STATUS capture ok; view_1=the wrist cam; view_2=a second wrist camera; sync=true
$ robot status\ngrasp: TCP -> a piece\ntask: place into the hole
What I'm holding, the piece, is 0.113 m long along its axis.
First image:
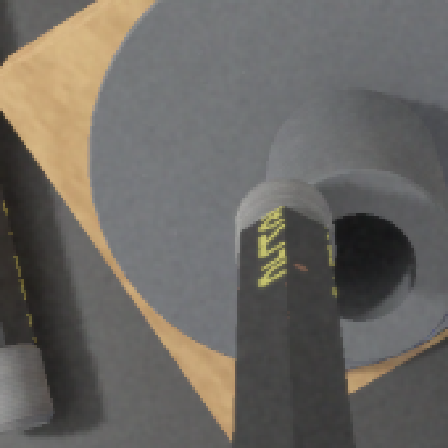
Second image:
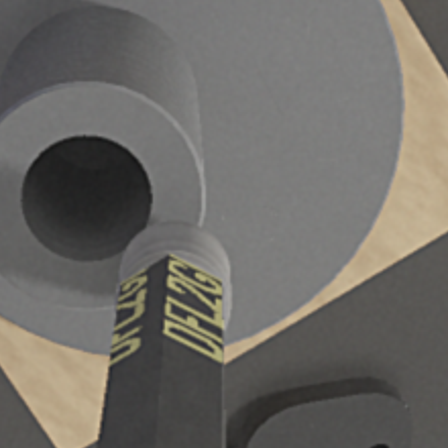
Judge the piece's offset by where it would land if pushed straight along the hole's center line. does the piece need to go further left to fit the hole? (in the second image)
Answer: yes
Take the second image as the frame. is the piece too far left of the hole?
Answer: no
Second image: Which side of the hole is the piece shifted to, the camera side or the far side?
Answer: The far side, 6.0 mm.
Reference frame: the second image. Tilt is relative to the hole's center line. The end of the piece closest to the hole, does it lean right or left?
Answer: It leans right.
